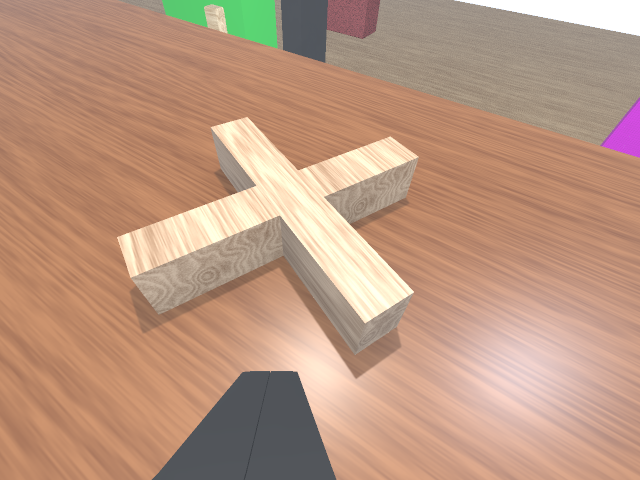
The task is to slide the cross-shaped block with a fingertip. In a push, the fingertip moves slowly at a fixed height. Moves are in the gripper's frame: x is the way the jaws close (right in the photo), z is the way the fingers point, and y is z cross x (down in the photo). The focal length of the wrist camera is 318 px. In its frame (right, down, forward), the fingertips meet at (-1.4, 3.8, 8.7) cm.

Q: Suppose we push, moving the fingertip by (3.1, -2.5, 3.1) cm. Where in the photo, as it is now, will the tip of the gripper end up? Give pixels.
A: (365, 260)

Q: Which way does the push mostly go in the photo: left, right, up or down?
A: up

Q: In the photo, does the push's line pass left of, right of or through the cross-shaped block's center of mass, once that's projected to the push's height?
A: Right of it

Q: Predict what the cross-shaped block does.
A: It slides, and turns counterclockwise by about 20° (seen from above).
